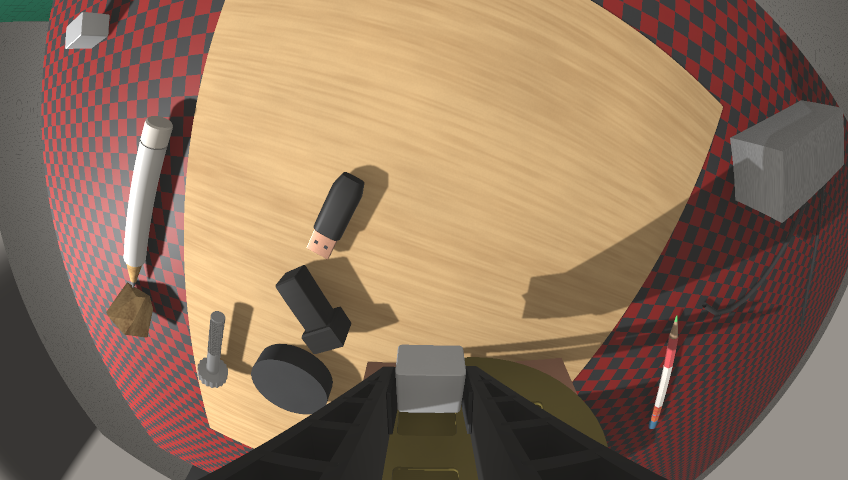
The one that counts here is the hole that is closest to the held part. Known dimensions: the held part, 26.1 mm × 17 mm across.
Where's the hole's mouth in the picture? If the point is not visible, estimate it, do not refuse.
[427, 420]

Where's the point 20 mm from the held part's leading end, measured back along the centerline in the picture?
[430, 366]

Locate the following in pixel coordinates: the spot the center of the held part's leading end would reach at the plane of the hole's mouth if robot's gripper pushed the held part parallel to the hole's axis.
[429, 419]

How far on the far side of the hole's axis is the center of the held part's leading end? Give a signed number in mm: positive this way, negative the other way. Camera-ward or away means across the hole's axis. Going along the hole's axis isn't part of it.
0.5

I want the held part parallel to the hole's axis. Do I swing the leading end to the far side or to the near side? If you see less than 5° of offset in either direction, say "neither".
neither

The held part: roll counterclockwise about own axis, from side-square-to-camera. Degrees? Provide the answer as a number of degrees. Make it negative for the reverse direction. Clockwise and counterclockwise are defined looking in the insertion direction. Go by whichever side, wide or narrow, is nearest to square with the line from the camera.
2.1
